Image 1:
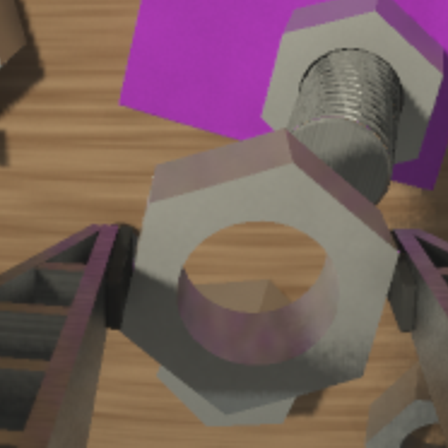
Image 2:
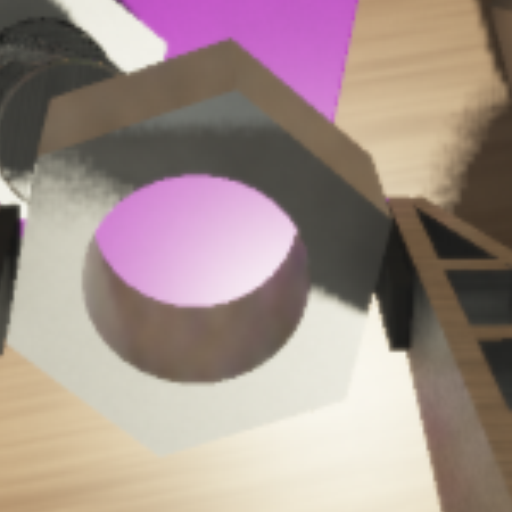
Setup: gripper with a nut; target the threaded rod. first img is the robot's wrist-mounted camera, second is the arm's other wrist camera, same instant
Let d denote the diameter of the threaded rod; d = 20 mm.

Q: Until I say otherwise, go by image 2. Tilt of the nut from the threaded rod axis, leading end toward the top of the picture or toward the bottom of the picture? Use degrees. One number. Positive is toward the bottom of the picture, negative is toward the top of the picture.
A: -8
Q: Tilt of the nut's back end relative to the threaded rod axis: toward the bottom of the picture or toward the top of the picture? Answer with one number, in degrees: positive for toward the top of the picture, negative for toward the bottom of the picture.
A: -8
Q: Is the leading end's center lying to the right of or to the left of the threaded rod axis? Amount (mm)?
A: Right, 8.1 mm
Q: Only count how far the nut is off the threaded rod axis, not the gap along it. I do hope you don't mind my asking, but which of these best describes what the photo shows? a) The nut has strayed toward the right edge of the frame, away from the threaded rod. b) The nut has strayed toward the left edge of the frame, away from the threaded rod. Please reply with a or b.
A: a
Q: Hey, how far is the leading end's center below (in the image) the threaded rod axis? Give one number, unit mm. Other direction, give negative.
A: +1.5
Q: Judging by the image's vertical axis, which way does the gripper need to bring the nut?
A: Up
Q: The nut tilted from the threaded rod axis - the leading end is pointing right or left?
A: Right
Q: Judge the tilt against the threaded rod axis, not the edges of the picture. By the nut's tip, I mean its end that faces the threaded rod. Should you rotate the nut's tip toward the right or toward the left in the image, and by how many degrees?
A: Toward the left, 11°
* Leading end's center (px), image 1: (253, 248)
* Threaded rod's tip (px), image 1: (333, 171)
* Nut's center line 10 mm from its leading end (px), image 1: (256, 274)
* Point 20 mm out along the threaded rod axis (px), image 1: (320, 225)
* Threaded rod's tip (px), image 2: (74, 139)
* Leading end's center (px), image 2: (195, 212)
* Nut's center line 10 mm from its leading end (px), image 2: (195, 252)
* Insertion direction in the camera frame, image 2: [-0.19, -0.26, 0.95]
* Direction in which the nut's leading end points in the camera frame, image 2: [0.00, -0.40, 0.92]
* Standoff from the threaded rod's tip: 32.0 mm
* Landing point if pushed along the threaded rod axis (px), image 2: (142, 149)
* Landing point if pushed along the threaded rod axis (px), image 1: (285, 158)
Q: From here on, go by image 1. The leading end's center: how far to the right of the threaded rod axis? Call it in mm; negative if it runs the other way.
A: -8.3
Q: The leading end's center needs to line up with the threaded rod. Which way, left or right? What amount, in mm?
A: Right, 8.3 mm
